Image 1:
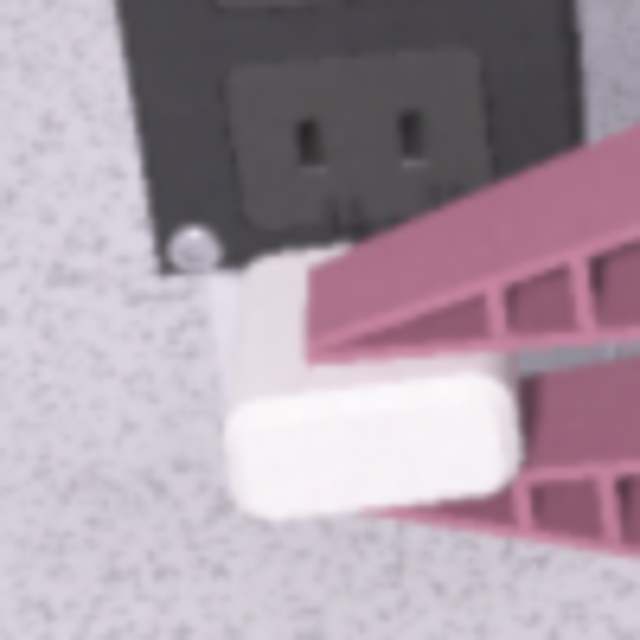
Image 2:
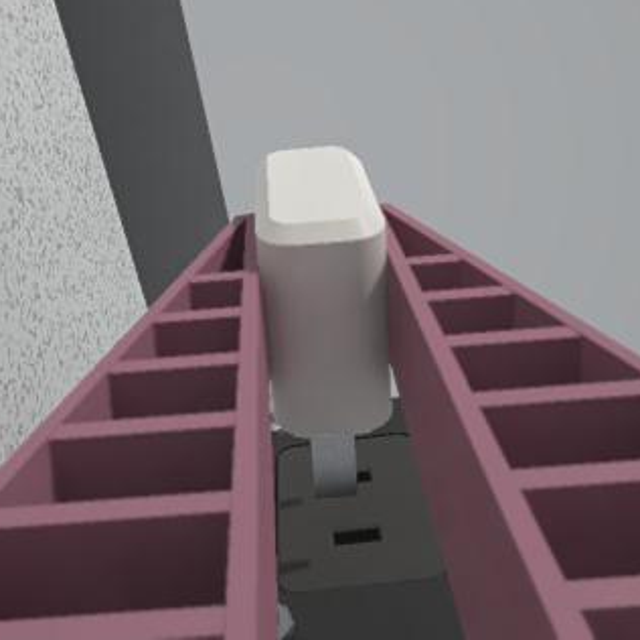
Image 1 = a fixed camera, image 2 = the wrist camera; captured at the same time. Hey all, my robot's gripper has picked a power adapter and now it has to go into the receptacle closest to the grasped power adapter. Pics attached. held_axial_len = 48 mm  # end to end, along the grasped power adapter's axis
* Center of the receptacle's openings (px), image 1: (361, 142)
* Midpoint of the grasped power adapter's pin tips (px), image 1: (384, 209)
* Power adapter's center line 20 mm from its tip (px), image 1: (379, 306)
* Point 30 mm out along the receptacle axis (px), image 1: (349, 299)
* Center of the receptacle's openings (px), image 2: (352, 504)
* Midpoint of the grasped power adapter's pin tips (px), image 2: (331, 464)
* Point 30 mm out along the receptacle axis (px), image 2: (327, 349)
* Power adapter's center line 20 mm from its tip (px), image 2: (324, 356)
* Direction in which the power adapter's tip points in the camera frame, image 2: [0.09, 0.94, 0.32]
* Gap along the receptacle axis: 11.0 mm
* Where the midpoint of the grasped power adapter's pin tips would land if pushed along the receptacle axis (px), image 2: (341, 520)
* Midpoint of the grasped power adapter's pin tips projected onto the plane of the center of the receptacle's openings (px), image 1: (387, 153)

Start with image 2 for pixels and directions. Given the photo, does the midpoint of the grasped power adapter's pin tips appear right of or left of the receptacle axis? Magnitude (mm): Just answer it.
2.2 mm left

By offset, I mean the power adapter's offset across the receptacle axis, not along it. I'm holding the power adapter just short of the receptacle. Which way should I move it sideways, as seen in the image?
Right.

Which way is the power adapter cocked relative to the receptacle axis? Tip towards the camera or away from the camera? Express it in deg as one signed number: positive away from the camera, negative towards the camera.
1.2

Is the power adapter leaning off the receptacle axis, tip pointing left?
Yes

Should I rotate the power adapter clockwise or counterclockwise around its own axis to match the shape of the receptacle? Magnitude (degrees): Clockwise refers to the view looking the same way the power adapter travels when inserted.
1.5 deg clockwise

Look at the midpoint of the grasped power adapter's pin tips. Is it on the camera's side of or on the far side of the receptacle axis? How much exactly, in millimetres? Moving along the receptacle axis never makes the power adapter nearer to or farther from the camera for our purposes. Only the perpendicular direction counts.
3.0 mm to the camera's side

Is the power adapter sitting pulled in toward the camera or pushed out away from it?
Pulled in toward the camera, 3.0 mm.

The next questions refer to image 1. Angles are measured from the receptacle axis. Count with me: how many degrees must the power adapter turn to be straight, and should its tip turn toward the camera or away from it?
4.6 degrees, toward the camera.

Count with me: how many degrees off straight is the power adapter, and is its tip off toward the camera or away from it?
4.6 degrees, away from the camera.
